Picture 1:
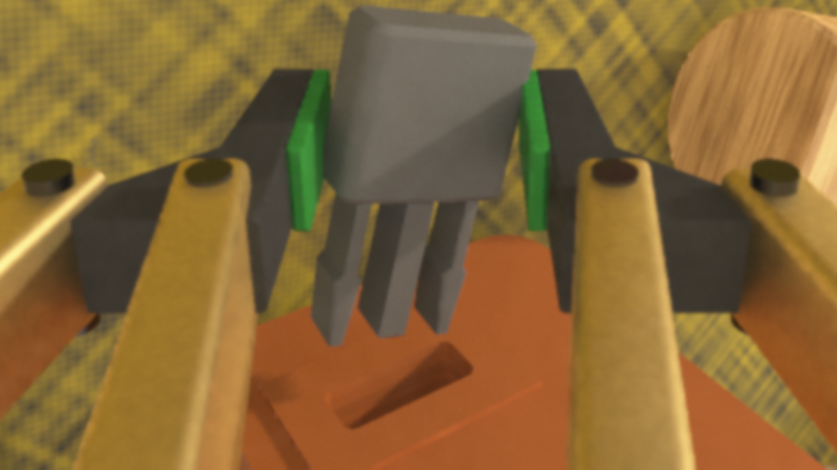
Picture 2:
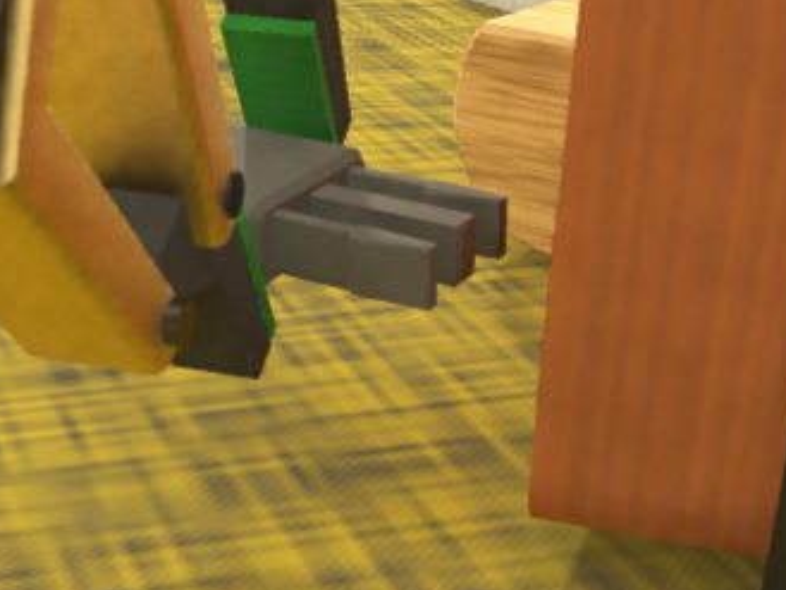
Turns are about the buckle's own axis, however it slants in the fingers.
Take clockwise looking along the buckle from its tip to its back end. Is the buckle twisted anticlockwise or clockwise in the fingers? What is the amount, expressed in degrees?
clockwise, 29°

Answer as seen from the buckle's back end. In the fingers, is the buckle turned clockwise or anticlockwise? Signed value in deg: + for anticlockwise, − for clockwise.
29

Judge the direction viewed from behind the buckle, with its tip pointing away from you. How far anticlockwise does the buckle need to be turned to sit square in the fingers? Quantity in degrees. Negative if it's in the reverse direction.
-29
